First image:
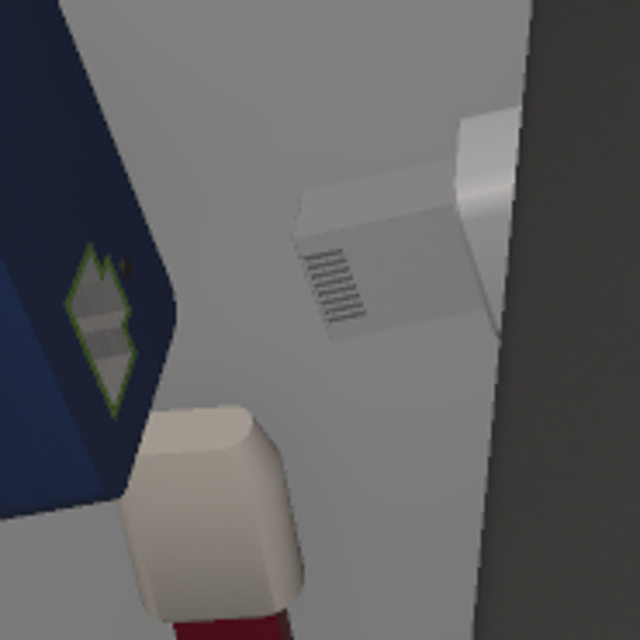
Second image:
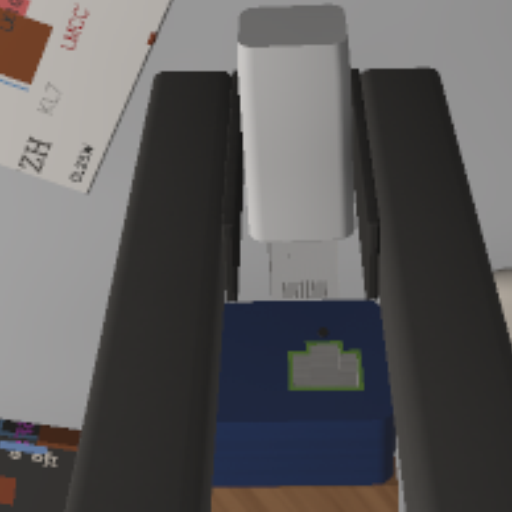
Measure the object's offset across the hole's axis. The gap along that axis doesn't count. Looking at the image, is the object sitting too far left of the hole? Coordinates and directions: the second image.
Yes

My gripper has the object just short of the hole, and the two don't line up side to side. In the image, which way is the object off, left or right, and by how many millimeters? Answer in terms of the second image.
Left, 3.3 mm

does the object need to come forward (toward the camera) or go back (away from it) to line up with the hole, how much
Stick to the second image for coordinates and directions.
back, 1.1 mm
